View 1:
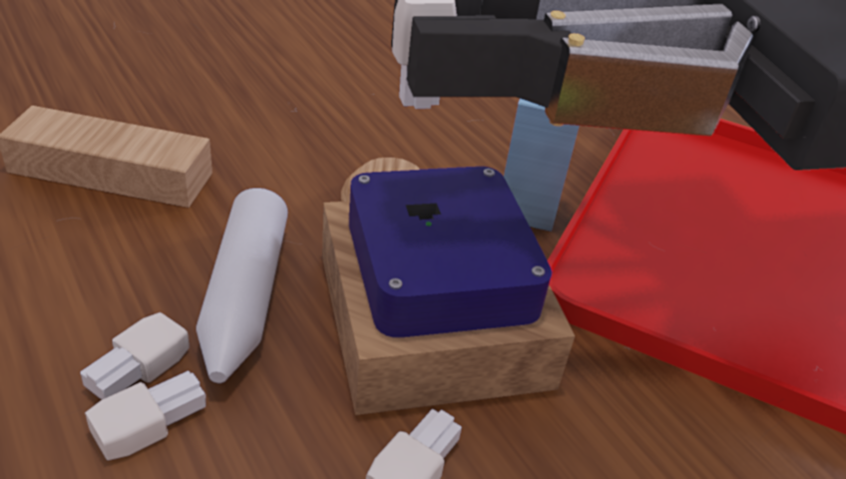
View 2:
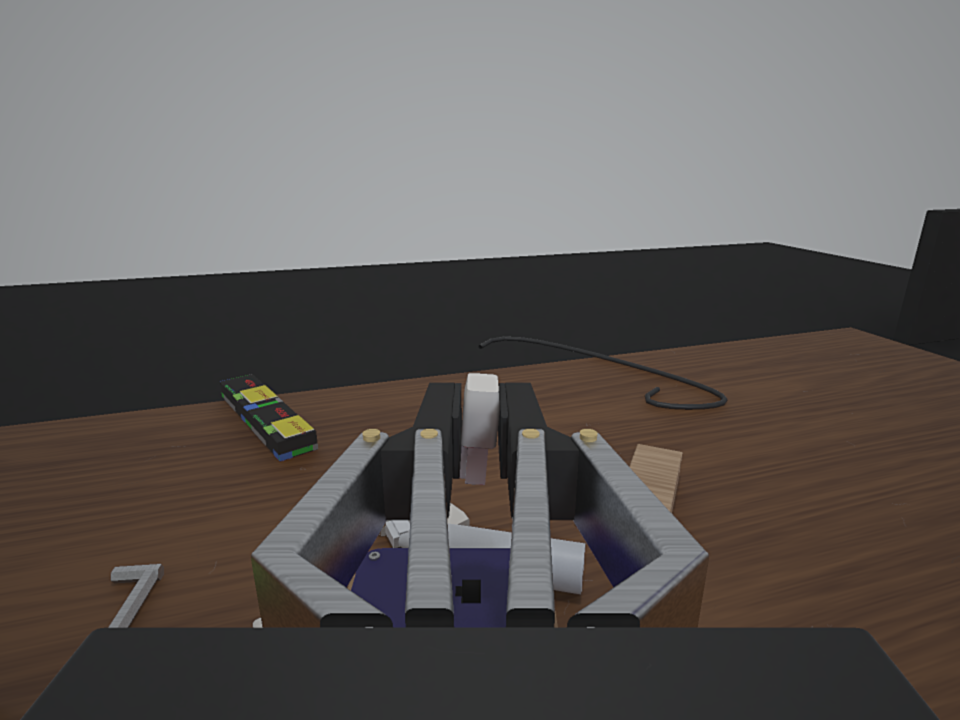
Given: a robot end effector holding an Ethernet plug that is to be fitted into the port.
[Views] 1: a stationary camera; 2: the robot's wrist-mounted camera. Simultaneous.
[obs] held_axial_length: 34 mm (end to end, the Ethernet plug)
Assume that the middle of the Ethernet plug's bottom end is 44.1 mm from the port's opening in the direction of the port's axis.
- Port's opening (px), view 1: (423, 209)
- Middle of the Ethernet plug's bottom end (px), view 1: (418, 101)
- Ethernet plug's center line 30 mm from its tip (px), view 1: (426, 11)
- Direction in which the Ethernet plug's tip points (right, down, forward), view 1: [-0.08, 0.81, 0.58]
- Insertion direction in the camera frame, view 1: [-0.10, 0.76, 0.64]
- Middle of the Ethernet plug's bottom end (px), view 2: (475, 475)
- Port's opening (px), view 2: (471, 591)
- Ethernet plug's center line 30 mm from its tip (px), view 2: (481, 394)
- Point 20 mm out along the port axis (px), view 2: (470, 544)
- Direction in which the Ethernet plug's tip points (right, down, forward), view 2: [-0.08, 0.94, 0.34]
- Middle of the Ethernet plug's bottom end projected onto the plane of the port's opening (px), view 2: (475, 580)
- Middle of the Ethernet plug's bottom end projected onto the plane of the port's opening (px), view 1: (407, 208)

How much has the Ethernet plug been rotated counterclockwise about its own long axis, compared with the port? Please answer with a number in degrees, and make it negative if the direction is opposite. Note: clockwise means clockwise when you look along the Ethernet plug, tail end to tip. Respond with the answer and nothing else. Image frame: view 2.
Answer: 0

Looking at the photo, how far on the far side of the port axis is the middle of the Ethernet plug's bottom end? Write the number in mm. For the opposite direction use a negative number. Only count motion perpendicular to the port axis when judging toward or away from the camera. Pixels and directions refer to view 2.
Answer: 5.6

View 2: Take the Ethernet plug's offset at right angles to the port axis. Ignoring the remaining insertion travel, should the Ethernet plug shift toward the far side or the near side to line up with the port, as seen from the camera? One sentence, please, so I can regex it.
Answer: It should shift toward the near side.

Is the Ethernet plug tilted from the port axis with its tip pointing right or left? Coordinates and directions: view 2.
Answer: Left

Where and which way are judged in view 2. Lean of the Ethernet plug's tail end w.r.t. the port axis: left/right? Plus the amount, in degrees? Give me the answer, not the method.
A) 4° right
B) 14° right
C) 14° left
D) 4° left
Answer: A

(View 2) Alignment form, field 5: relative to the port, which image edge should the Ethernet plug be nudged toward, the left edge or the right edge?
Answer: Left edge

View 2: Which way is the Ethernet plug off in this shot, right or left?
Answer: It's off to the right.
